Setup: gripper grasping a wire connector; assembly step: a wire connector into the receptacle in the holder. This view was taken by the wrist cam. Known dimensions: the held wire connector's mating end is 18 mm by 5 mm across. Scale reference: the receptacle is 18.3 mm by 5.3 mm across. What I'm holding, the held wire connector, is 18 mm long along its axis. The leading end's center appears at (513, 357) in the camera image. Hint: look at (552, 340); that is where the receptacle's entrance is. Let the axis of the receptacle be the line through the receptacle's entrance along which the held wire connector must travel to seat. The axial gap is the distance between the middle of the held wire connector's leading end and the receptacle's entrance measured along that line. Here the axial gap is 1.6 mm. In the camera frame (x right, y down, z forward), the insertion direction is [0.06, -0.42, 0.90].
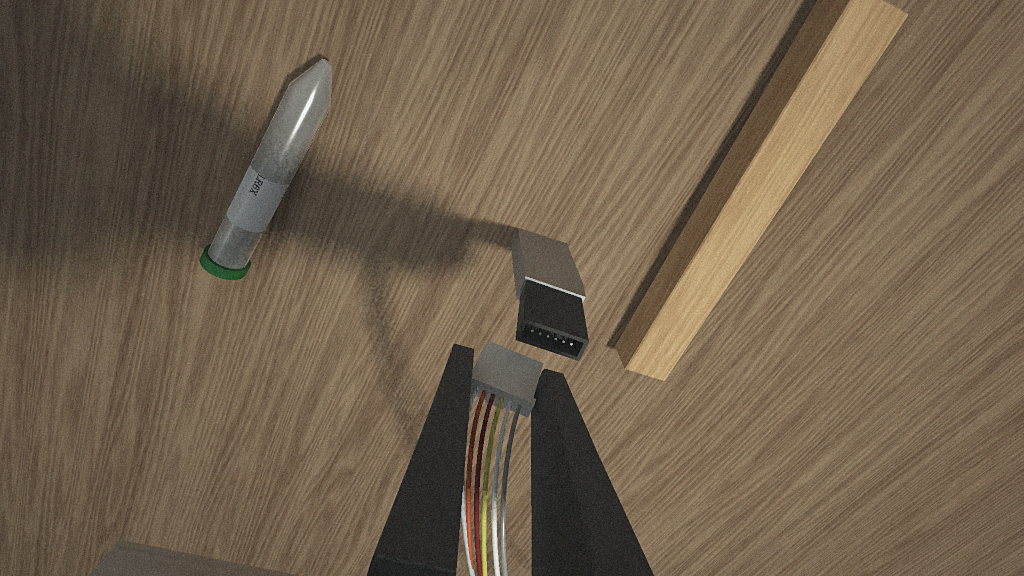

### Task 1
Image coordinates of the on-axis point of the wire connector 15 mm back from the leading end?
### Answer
(500, 389)
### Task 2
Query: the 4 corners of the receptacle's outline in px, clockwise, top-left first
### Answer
(526, 323), (584, 342), (577, 356), (520, 337)
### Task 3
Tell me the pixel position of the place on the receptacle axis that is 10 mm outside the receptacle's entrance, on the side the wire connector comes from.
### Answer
(552, 359)
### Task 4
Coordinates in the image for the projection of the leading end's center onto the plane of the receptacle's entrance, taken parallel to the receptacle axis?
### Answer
(513, 354)
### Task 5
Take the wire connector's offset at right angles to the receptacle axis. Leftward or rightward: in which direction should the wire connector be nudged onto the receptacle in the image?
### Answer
Rightward
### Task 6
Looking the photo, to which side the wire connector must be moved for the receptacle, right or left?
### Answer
Right
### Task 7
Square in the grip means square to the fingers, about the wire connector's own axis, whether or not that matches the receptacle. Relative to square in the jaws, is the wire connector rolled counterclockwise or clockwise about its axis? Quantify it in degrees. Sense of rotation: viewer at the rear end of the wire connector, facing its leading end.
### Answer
counterclockwise, 1°
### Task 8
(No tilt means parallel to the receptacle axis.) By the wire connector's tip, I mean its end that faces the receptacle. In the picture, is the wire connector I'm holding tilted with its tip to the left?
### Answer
No
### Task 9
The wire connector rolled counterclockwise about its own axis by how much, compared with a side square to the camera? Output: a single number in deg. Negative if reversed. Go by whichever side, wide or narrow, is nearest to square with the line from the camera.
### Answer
0
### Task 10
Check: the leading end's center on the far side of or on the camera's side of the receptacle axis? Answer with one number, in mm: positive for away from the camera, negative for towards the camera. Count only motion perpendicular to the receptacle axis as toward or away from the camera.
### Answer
5.6
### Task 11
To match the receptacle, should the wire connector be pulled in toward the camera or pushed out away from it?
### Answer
Pulled in
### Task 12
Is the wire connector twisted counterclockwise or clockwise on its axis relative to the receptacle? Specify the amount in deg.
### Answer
counterclockwise, 1°
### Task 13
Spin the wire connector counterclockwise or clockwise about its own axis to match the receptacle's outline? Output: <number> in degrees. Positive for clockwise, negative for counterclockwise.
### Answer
1
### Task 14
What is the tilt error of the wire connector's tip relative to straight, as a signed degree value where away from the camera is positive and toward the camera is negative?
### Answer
-3°
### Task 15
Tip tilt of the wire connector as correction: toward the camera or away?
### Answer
As correction, the tip should be tilted 3° away from the camera.
